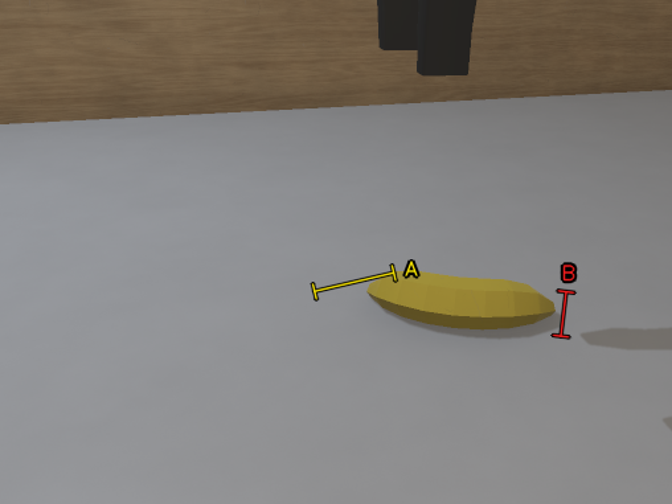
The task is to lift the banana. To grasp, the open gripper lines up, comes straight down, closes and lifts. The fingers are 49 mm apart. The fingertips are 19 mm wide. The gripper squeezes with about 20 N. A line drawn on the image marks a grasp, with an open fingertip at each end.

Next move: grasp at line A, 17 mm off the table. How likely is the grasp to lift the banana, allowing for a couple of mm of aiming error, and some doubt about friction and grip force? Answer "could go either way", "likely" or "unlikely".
unlikely
